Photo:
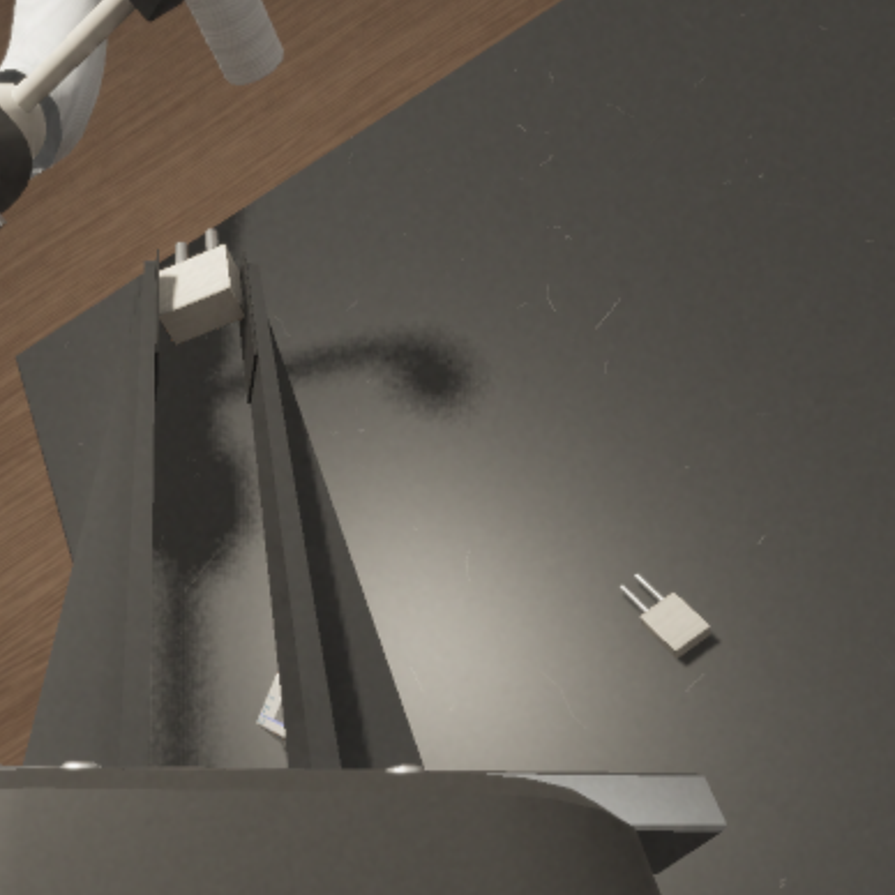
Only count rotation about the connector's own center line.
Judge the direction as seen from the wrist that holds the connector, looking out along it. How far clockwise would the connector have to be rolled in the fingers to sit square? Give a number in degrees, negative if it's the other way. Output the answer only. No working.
28
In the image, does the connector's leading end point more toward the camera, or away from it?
away
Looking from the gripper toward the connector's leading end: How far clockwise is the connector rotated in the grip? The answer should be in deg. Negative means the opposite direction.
-28
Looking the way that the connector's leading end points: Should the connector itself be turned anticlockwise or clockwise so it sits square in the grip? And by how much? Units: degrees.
clockwise, 28°
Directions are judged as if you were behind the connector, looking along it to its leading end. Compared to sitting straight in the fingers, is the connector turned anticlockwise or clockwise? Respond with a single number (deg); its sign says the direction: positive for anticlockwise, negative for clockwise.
28
